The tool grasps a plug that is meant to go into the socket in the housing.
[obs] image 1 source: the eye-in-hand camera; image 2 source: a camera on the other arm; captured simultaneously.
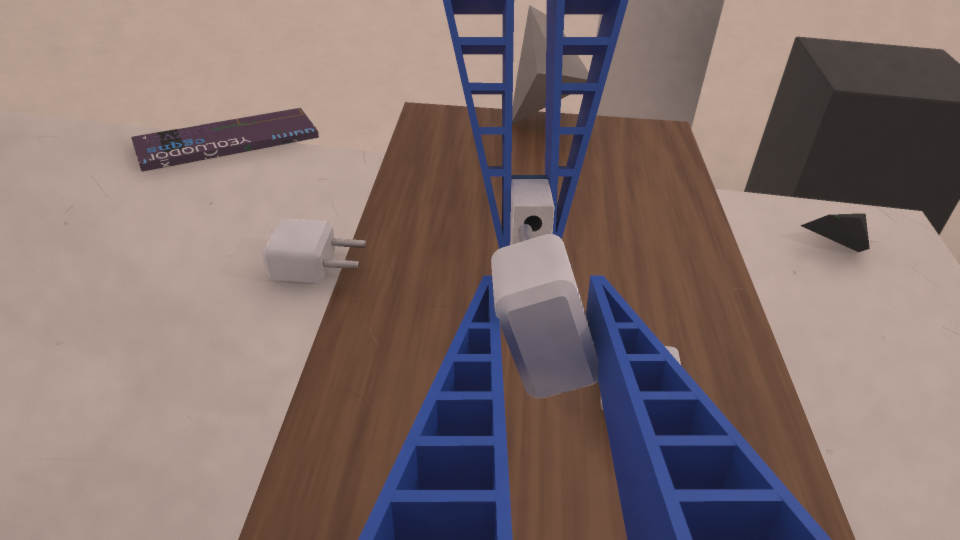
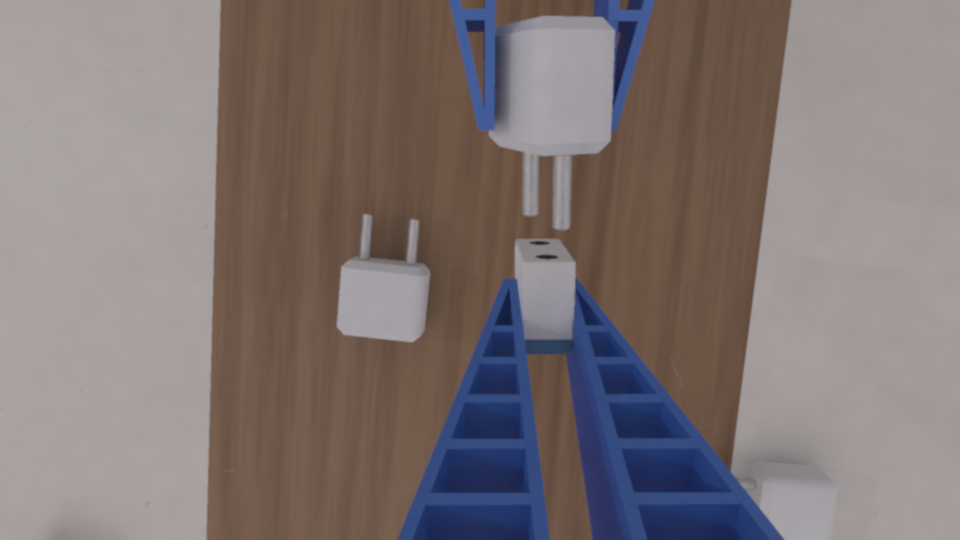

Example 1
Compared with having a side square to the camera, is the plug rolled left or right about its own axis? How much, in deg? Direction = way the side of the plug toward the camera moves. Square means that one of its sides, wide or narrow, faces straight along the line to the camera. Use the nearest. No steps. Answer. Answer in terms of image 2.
Right, 25°
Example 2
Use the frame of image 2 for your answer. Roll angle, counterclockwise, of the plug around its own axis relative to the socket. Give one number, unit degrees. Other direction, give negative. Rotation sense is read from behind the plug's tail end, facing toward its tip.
19
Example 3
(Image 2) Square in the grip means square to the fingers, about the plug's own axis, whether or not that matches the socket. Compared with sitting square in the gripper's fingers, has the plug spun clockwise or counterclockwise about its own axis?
Counterclockwise
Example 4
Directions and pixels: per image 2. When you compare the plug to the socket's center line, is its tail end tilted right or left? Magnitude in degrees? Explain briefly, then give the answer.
Tip at (544, 221)
30 mm back along its center line: (546, 103)
If it were straight, that would be at (547, 103)
The difference has a component of 1.4 px left
At about 4.03 px/mm, that's 1.4 / 4.03 = 0.3 mm
Its tail end leans asin(0.3 / 30) = 1° that way, so its tip points right
So: Left, 1°
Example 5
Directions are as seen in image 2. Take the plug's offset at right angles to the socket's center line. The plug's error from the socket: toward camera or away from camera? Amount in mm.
Toward camera, 2.3 mm.
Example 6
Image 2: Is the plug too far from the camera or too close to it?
Too close to the camera, by 2.3 mm.
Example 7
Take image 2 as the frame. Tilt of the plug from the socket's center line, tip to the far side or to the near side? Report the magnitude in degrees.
Far side, 3°
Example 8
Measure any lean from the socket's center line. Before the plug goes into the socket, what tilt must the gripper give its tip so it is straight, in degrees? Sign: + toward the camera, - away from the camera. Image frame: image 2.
+3°
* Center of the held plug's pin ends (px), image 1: (533, 255)
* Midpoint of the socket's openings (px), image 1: (531, 249)
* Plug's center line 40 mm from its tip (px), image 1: (547, 328)
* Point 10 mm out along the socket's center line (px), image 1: (533, 265)
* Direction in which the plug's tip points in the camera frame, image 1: [-0.02, -0.49, 0.87]
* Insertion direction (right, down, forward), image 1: [0.00, -0.53, 0.85]
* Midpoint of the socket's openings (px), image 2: (543, 249)
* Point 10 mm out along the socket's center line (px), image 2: (544, 212)
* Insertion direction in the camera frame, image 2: [0.00, 0.97, 0.22]
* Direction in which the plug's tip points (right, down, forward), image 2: [0.01, 0.96, 0.27]
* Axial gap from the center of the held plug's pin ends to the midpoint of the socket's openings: 7.8 mm
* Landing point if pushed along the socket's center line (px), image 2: (544, 251)
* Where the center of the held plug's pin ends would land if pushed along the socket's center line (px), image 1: (531, 243)
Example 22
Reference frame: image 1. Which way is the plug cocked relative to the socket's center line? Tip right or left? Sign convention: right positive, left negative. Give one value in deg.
-1
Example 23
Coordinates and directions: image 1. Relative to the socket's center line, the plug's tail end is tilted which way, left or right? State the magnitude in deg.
Right, 1°
